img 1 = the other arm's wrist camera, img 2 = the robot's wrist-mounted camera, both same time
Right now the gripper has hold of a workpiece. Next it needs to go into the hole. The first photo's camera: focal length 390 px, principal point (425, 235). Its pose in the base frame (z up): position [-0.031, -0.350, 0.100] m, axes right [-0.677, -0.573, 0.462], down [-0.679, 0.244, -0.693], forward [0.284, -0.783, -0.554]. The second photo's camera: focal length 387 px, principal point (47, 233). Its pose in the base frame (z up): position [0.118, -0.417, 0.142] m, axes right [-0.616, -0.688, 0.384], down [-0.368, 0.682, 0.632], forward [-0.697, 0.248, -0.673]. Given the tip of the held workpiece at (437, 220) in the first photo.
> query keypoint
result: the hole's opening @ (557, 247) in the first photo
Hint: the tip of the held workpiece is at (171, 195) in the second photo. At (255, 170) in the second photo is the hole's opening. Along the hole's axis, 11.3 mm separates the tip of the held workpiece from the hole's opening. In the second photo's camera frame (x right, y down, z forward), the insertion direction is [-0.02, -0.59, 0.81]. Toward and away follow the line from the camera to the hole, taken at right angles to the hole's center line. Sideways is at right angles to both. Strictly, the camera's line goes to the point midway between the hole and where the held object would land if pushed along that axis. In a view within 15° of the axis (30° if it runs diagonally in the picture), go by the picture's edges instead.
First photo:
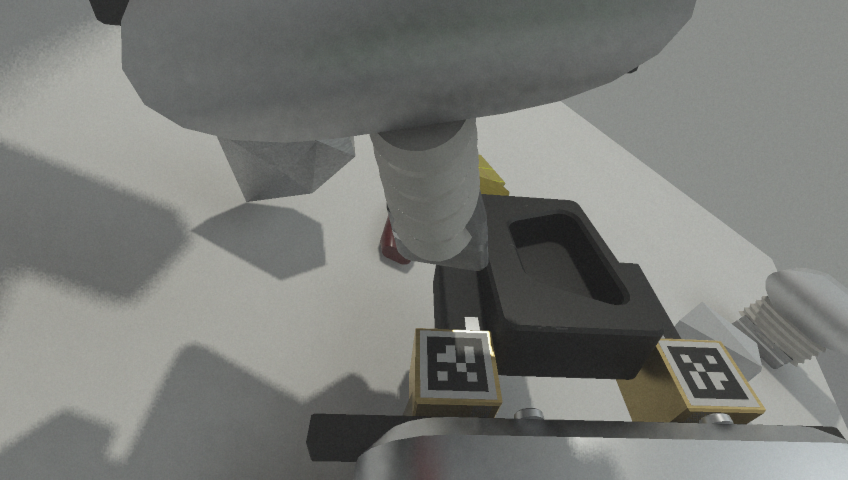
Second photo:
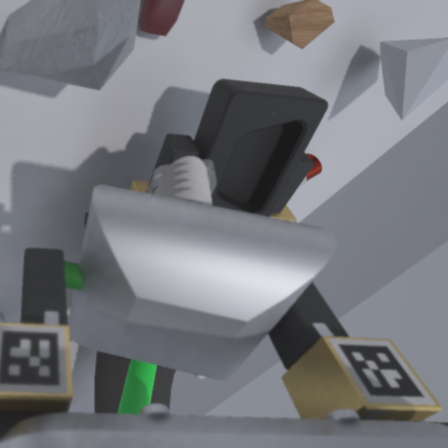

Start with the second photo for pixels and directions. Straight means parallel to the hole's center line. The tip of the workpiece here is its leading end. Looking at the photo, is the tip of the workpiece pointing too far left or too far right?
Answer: It's pointing too far right.
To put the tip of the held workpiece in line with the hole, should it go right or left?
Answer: Right
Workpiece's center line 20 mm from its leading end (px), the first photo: (426, 143)
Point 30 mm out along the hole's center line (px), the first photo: (595, 142)
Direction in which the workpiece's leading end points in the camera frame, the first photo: [0.14, 0.73, 0.66]
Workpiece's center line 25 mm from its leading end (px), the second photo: (172, 240)
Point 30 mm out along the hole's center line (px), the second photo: (297, 212)
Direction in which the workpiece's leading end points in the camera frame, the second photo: [0.22, -0.65, 0.72]
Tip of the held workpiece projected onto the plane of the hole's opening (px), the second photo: (163, 180)
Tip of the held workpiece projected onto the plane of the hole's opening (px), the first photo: (432, 258)
